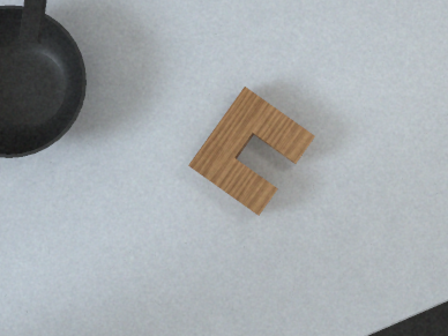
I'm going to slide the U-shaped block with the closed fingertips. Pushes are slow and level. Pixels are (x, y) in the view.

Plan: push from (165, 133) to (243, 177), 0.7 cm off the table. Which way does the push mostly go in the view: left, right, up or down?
right

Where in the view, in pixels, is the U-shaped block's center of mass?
(249, 149)

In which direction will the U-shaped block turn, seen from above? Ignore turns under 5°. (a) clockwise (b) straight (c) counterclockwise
c
